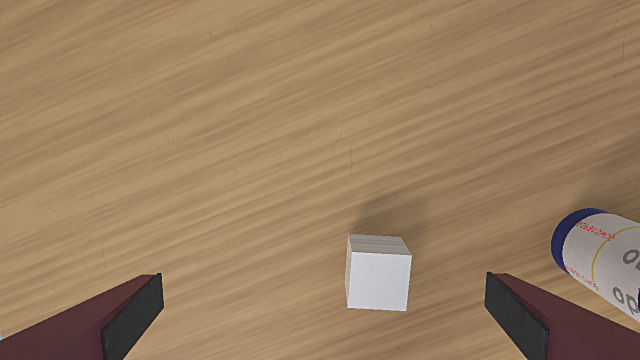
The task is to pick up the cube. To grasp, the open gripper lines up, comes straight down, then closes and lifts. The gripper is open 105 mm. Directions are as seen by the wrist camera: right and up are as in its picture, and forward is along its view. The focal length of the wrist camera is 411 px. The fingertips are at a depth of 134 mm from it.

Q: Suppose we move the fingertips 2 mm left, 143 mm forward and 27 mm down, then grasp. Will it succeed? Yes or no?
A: No

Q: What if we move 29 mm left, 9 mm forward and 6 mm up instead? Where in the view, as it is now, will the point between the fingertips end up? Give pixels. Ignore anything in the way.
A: (241, 264)

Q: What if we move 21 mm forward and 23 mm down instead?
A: (323, 335)

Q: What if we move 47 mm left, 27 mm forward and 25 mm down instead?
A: (204, 335)

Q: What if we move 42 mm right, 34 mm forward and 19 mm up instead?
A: (424, 220)

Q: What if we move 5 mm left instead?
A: (308, 289)

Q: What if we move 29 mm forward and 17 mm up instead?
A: (323, 228)

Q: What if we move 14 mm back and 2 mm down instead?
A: (324, 308)

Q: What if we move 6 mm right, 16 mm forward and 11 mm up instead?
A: (340, 248)
